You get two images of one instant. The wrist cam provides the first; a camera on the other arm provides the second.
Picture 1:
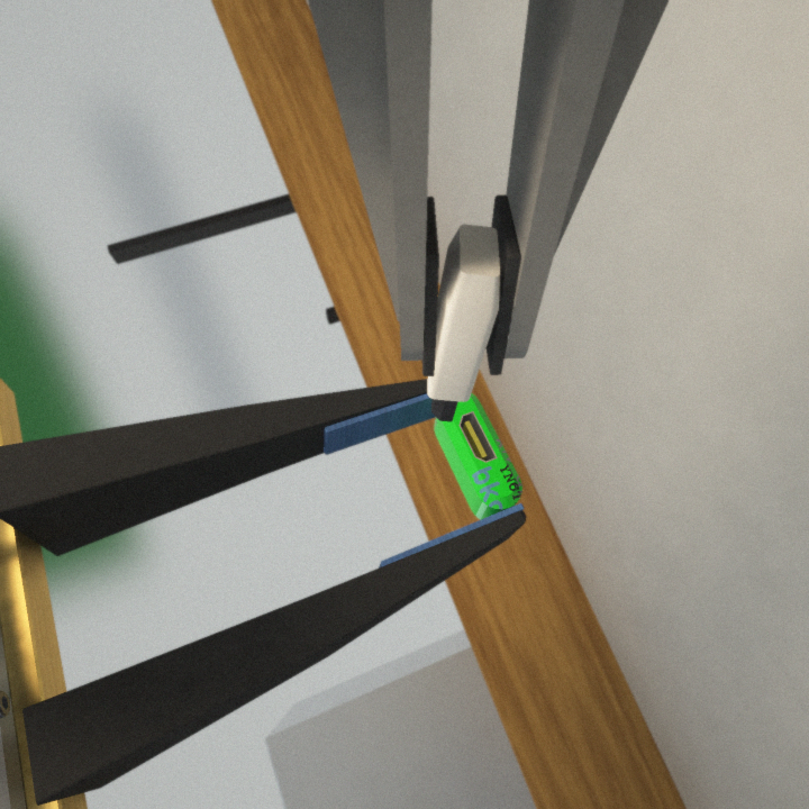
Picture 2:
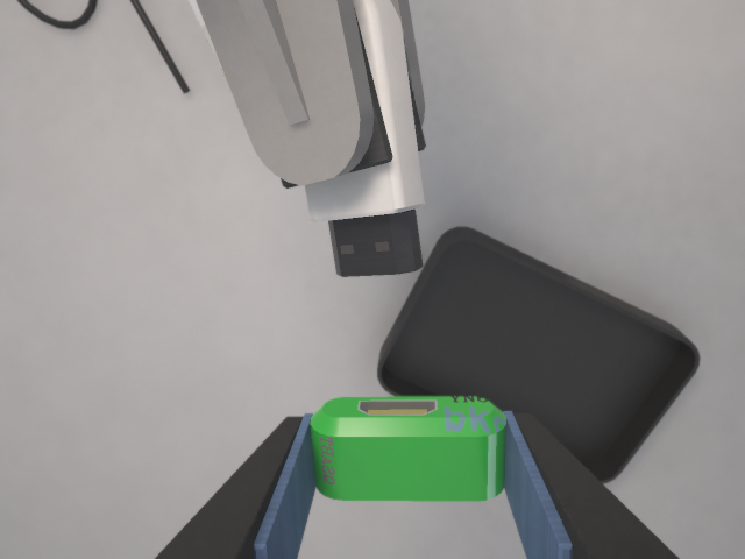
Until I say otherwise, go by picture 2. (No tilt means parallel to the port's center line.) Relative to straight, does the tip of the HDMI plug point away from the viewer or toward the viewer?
toward
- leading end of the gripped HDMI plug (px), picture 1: (441, 395)
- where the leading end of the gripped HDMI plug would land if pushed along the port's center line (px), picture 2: (383, 444)
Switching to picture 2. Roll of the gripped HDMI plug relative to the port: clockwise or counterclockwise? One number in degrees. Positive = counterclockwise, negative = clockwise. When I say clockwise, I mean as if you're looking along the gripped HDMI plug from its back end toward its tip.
-26
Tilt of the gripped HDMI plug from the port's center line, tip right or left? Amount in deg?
6° right
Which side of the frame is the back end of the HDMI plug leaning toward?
Left
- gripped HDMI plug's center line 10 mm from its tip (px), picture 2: (366, 208)
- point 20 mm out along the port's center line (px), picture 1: (487, 405)
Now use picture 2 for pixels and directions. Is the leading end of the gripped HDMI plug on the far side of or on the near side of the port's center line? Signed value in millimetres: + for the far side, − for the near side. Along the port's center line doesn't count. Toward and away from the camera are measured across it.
-12
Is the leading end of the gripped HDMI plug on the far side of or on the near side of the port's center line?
near side
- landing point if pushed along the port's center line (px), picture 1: (432, 446)
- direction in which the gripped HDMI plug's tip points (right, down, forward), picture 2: [0.14, 0.98, 0.15]
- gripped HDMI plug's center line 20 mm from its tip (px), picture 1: (457, 335)
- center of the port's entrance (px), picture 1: (476, 437)
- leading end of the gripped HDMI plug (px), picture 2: (376, 273)
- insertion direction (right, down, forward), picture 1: [-0.03, 0.44, 0.90]
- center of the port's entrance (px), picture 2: (397, 407)
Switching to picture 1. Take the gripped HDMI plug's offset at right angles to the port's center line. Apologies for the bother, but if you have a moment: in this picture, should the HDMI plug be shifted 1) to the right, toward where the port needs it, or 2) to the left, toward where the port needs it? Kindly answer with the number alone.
1
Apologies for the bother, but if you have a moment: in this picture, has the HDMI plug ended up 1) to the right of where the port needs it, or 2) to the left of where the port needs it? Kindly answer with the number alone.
2
